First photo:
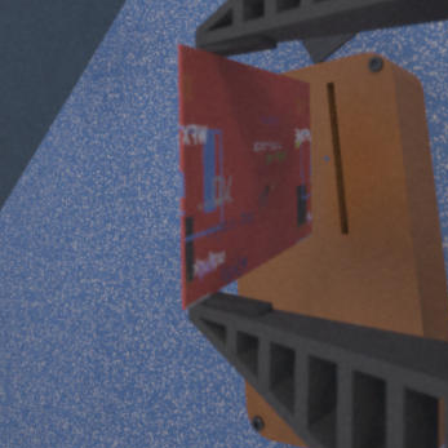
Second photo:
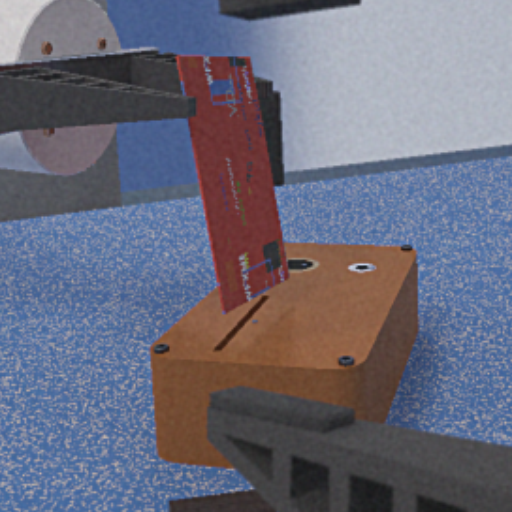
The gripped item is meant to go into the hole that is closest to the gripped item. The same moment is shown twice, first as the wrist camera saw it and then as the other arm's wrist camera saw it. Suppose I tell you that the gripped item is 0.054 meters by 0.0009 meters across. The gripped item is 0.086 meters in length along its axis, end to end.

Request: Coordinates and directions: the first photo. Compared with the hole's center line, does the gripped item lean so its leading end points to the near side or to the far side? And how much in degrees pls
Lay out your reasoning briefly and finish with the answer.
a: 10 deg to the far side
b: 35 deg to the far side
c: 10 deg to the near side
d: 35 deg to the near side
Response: If it were straight, the gripped item would be seen about 28° from end-on
It's seen about 18° from end-on
Its back end leans 28 - 18 = 10° to the near side, so its leading end points to the far side
=> a
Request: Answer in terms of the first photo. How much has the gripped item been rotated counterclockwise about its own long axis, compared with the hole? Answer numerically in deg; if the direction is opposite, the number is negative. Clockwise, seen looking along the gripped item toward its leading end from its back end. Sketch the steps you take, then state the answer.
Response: Across its leading end, its midline runs from (308, 87) to (310, 231)
Matched to the hole, that would run from (300, 88) to (319, 231)
So it's rolled about 7° clockwise
=> -7
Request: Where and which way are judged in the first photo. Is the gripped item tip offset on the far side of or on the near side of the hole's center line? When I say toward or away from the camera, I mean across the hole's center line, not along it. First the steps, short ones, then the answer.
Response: The first photo: leading end at (309, 159), hole at (337, 157)
The second photo: leading end at (259, 294), hole at (243, 321)
Let g be the gap along the axis, d the offset away from the first photo's camera, and s the offset downward in the first photo
s ≈ 1.6 mm
In the first photo it looks 9.6 mm out along the axis: 0.42 g + 0.91 d - 0.01 s = 9.6
In the second photo it looks 8.9 mm out along the axis: 0.94 g - 0.18 d + 0.29 s = 8.9
Solving: g = 10.1 mm, d = 5.9 mm
=> far side
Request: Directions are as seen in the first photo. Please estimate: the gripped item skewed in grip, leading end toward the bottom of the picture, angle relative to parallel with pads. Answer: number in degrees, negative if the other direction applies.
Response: -4
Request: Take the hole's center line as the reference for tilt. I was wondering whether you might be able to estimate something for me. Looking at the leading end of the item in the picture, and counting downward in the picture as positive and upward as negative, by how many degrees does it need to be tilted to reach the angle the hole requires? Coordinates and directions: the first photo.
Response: +4°
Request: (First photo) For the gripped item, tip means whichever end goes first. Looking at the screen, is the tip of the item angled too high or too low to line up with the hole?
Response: Too high
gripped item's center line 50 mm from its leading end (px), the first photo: (253, 167)
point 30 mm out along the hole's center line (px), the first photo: (297, 153)
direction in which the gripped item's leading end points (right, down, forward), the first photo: [0.41, -0.02, 0.91]
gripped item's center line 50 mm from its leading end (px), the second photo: (234, 156)
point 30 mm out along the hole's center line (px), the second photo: (239, 240)
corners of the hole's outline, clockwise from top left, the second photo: (263, 295), (270, 296), (220, 351), (212, 350)
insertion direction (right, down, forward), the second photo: [0.04, 0.99, 0.17]
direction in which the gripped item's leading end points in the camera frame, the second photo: [0.17, 0.98, 0.03]
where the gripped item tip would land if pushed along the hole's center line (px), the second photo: (260, 321)
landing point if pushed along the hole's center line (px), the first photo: (322, 160)
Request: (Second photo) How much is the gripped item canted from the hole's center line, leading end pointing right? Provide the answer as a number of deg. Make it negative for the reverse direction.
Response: 7
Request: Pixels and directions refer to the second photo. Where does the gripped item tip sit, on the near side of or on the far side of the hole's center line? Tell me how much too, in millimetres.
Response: near side, 1.6 mm
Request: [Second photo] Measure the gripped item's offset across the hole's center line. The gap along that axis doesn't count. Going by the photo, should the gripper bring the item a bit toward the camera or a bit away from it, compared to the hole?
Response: A bit away from the camera, 1.6 mm.
